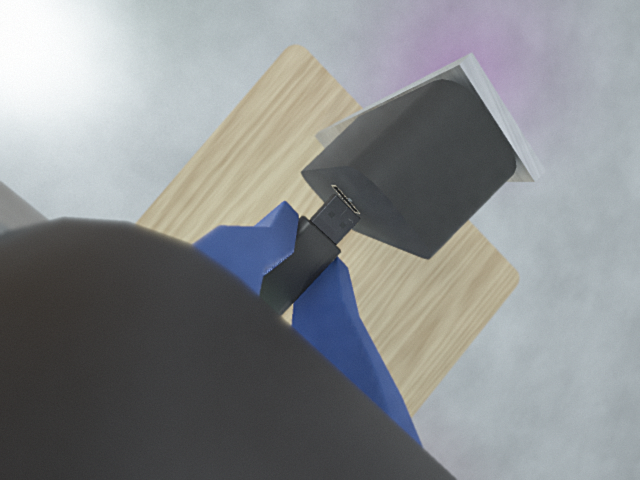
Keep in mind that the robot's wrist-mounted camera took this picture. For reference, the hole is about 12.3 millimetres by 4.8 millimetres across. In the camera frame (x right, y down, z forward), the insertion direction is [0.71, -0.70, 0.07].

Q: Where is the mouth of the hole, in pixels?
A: x=345, y=199

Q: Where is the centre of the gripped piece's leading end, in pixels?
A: x=347, y=206

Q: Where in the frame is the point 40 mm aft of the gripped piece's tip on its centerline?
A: x=266, y=293

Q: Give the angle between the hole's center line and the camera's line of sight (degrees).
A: 78.5°

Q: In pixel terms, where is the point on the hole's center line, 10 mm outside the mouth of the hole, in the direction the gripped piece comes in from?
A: x=325, y=219

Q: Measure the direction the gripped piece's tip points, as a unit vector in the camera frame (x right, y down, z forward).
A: [0.68, -0.73, -0.03]

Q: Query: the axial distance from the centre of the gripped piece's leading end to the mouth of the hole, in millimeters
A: 2.3 mm

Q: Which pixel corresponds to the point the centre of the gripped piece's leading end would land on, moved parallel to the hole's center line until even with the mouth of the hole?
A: x=352, y=201

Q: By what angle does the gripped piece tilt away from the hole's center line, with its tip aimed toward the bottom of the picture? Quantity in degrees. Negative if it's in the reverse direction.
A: -2.8

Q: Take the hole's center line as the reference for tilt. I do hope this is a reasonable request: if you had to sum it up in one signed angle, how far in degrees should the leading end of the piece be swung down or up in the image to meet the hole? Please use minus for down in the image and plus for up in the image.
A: -2.8°

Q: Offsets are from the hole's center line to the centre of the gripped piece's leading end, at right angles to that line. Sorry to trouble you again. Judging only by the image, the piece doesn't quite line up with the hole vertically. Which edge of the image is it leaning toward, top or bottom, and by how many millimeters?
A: Bottom, 2.1 mm

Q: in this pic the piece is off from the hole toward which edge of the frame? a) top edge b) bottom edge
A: b

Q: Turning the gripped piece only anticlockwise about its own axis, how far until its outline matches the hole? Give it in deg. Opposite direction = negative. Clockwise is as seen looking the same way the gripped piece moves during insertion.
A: 0.9

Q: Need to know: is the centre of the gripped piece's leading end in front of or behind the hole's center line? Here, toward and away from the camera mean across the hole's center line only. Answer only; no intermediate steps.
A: In front

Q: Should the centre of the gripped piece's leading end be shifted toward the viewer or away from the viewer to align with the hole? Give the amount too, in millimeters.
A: Away, 5.3 mm

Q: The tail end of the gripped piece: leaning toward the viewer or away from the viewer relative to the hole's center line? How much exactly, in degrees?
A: Away, 5.8°

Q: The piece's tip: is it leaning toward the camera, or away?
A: toward
